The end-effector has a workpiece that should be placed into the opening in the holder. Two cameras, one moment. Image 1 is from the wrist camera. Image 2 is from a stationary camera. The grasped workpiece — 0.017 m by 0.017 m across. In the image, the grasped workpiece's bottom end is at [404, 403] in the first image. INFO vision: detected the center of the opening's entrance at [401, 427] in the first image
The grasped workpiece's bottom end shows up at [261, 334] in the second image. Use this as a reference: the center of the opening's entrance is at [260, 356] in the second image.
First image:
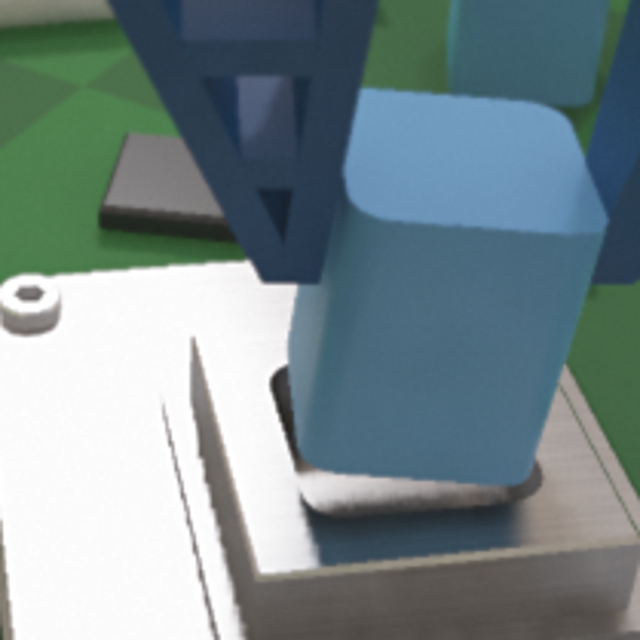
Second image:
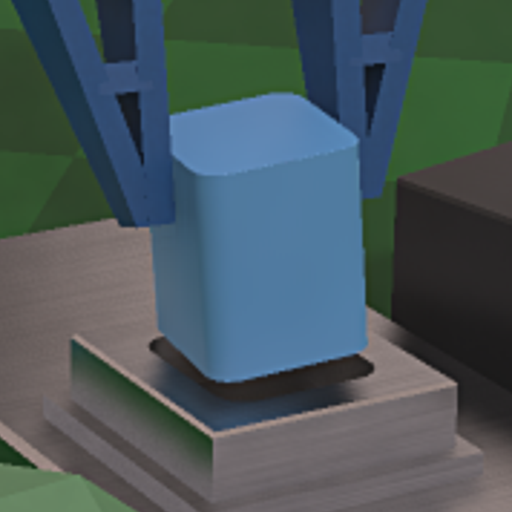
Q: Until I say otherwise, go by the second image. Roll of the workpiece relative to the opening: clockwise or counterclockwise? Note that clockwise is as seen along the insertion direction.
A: clockwise
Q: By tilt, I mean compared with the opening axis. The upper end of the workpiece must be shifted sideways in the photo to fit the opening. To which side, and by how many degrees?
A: Right, 5°
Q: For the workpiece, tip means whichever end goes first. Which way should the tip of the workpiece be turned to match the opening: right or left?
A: Left
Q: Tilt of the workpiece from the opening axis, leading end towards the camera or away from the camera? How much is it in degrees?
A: away, 3 degrees
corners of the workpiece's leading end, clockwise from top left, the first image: [283, 326], [496, 342], [538, 488], [300, 472]
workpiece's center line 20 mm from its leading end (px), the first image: [459, 176]
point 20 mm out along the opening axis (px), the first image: [429, 205]
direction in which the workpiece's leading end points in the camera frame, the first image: [-0.09, 0.80, 0.59]
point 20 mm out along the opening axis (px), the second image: [265, 166]
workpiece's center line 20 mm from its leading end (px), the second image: [249, 147]
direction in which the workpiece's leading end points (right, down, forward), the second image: [0.10, 0.93, 0.34]
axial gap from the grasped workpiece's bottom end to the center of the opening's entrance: 2.4 mm
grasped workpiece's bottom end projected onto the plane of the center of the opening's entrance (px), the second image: [260, 356]
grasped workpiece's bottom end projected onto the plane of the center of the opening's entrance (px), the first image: [401, 427]
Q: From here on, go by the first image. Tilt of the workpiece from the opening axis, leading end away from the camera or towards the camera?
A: towards
